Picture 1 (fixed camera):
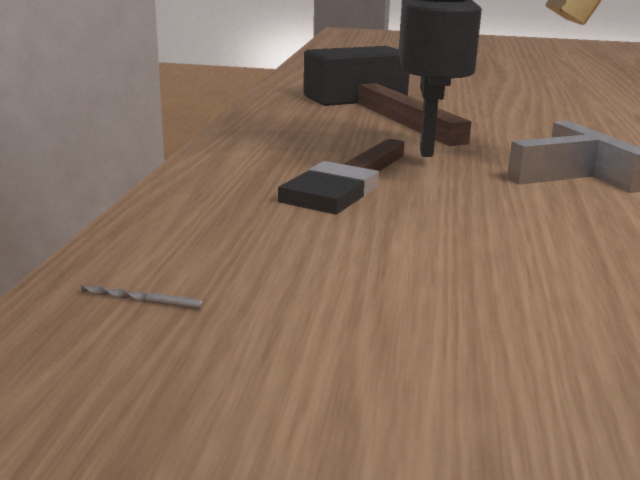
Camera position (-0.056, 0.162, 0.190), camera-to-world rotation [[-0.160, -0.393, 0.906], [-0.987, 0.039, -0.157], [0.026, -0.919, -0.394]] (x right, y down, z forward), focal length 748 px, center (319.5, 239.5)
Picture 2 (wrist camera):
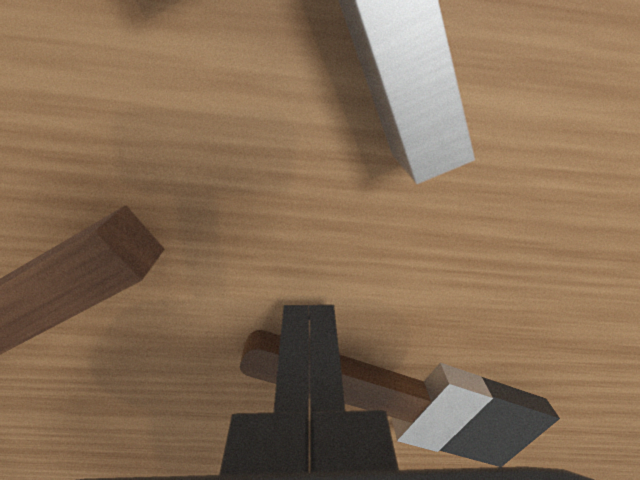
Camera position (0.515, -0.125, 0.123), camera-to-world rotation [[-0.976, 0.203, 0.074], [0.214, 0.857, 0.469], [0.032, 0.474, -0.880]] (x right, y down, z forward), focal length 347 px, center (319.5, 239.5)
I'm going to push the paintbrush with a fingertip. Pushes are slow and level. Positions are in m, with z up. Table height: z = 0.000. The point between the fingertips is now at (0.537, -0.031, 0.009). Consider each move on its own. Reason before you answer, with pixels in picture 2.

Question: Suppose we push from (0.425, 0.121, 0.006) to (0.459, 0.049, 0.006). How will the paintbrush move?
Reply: Center of mass: (425, 404)
Path: (543, 463) to (489, 396)
Looking along the push, its line passes 0.029 m right of the center of mass.
Pushing on the right turns it counterclockwise.
Answer: It slides, and turns counterclockwise by about 15° (seen from above).

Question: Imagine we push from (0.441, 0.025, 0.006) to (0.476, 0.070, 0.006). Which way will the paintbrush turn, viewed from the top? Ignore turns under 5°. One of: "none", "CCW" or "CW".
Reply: Center of mass: (425, 404)
Path: (528, 358) to (458, 427)
Looking along the push, its line passes 0.028 m left of the center of mass.
Pushing on the left turns it clockwise.
Answer: CW

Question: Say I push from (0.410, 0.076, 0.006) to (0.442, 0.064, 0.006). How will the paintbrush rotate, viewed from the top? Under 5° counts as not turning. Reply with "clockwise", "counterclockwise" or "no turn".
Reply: Center of mass: (425, 404)
Path: (579, 413) to (520, 409)
Looking along the push, its line passes 0.001 m right of the center of mass.
That leaves almost no lever to turn it.
Answer: no turn

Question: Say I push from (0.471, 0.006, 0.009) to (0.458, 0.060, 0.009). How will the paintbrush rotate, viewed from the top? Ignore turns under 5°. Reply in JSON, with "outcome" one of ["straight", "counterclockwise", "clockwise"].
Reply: Center of mass: (425, 404)
Path: (468, 346) to (493, 415)
Looking along the push, its line passes 0.030 m left of the center of mass.
Pushing on the left turns it clockwise.
Answer: {"outcome": "clockwise"}

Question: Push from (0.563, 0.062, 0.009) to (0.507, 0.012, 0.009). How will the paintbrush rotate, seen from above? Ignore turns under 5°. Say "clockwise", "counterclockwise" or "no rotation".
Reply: Center of mass: (425, 404)
Path: (301, 448) to (392, 368)
Looking along the push, its line passes 0.035 m left of the center of mass.
Pushing on the left turns it clockwise.
Answer: clockwise
